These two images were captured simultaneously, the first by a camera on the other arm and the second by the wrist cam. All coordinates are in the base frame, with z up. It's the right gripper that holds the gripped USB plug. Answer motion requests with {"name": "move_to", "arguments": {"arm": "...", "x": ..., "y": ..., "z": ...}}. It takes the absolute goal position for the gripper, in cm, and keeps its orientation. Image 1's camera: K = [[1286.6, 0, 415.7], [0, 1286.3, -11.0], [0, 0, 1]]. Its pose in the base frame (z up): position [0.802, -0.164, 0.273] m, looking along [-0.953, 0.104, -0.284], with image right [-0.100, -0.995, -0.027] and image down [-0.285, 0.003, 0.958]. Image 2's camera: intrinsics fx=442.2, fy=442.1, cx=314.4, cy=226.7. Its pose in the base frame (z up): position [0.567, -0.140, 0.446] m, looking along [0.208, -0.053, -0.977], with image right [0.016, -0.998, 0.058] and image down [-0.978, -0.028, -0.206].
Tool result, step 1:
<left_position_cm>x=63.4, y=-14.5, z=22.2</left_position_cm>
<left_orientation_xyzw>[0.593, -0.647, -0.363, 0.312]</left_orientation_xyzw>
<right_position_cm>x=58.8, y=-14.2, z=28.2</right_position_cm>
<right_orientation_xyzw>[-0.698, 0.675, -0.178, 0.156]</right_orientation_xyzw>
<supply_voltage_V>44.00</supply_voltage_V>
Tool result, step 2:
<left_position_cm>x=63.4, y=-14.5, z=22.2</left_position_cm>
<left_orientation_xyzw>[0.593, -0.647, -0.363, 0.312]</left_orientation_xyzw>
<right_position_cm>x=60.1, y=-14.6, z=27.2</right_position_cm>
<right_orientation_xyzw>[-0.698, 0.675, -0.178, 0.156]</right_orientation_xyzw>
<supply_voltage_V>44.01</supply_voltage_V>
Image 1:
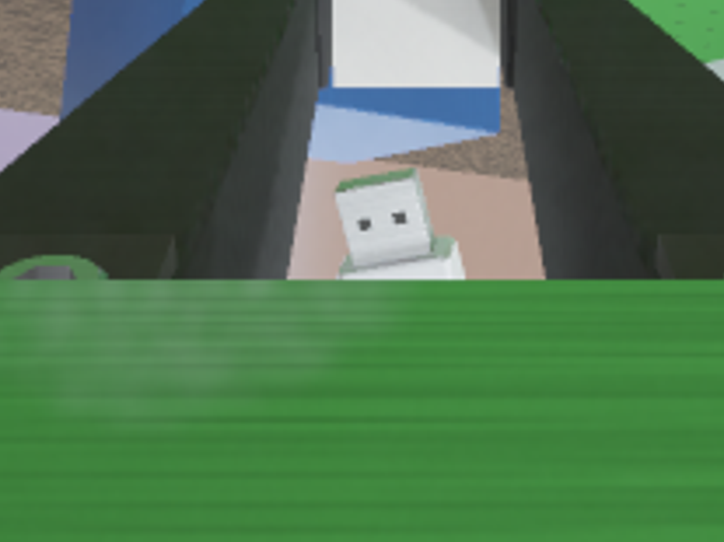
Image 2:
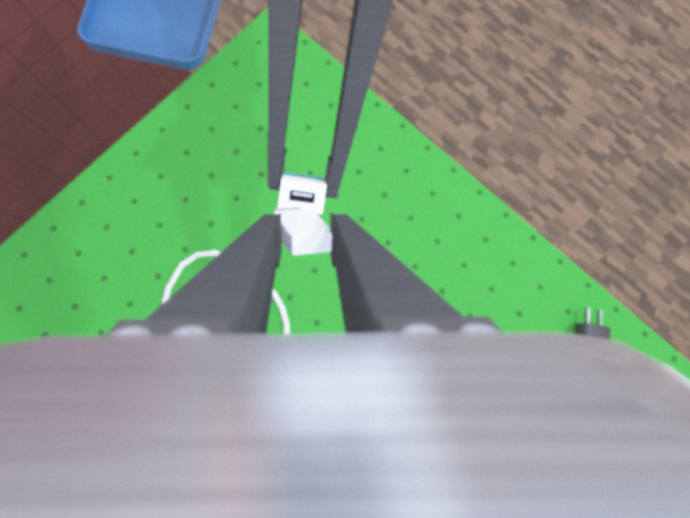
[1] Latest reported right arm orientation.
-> [-0.698, 0.675, -0.178, 0.156]
